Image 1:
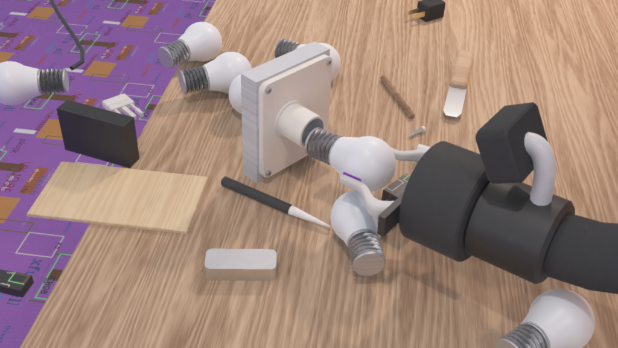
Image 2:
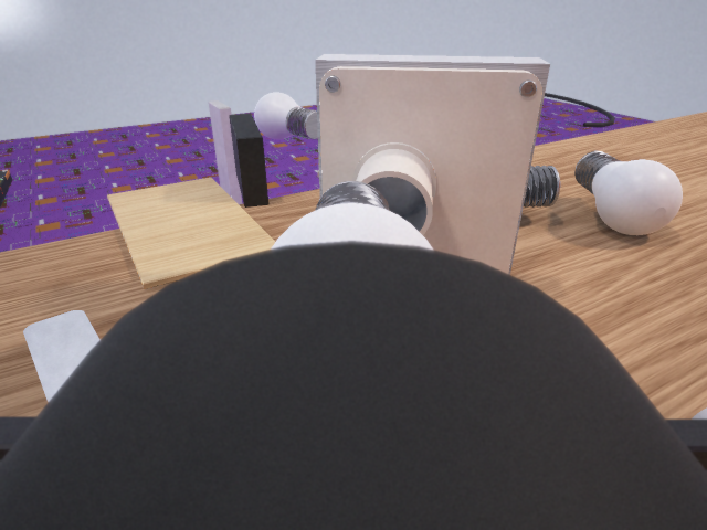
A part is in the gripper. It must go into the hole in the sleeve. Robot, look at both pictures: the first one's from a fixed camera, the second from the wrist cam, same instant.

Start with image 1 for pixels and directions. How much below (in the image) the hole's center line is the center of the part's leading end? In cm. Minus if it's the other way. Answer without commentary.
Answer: 0.6
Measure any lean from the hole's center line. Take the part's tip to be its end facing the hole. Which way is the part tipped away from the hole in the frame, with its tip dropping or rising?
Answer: dropping
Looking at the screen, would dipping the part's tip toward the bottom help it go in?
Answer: No
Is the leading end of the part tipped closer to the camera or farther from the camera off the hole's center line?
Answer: Closer
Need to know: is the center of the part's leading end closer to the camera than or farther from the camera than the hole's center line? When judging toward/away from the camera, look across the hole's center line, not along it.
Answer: Closer
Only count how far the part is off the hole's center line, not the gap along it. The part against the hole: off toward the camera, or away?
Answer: toward the camera
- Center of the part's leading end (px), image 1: x=313, y=141
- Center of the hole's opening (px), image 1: x=312, y=132
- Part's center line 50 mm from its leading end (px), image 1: x=363, y=162
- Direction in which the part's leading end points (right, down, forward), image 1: [-0.79, -0.35, 0.50]
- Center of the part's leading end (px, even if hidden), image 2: x=352, y=216
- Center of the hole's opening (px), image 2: x=390, y=211
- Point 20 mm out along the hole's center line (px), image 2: x=386, y=236
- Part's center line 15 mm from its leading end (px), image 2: x=352, y=233
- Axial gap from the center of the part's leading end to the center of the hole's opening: 1.2 cm
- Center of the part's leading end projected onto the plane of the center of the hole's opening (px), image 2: x=356, y=202
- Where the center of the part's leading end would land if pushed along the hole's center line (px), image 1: x=302, y=135
